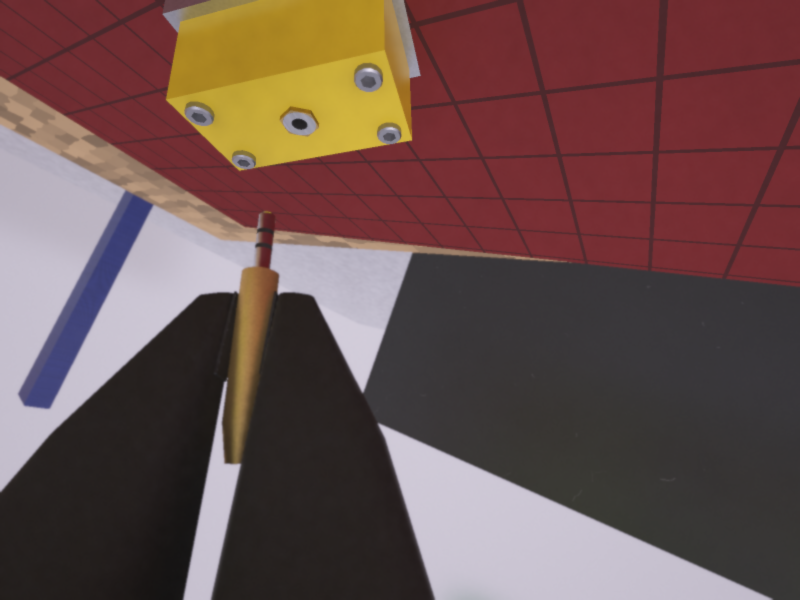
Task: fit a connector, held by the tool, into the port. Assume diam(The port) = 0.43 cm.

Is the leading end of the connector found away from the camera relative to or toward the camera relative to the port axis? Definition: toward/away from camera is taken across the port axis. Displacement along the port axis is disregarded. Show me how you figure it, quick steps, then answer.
Tip at x=267, y=214, port at x=299, y=124
Gap along the axis ≈ 33.8 mm
Pushed straight in, it lands at x=277, y=90
Its miss has a component of 28.6 px toward the camera
Scale that way ≈ 2.8 px/mm
Offset = 28.6 / 2.8 = 10.2 mm
Answer: toward
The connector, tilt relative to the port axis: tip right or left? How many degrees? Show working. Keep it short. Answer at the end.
Tip at x=267, y=214
50 mm back along its center line: x=239, y=459
If it were straight, that would be at x=247, y=458
The difference has a component of 8.4 px left
At about 5.89 px/mm, that's 8.4 / 5.89 = 1.4 mm
Its rear end leans asin(1.4 / 50) = 2° that way, so its tip points right
Answer: 2 deg right
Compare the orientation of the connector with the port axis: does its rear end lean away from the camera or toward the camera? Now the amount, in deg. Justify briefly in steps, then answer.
If it were straight, the connector would be seen about 62° from end-on
It's seen about 61° from end-on
Its rear end leans 62 - 61 = 1° toward the camera, so its tip points away from the camera
Answer: 1 deg toward
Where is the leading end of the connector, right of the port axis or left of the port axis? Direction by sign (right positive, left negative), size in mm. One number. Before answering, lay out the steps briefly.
Tip at x=267, y=214, port at x=299, y=124
Gap along the axis ≈ 33.8 mm
Pushed straight in, it lands at x=277, y=90
Its miss has a component of 24.2 px left
Scale that way ≈ 4.1 px/mm
Offset = 24.2 / 4.1 = 5.9 mm
Answer: -5.9
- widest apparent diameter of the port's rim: 16 px
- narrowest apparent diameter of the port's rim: 11 px
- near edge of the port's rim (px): x=300, y=118
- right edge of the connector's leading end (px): x=273, y=215
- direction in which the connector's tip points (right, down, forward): [0.00, -0.95, 0.31]
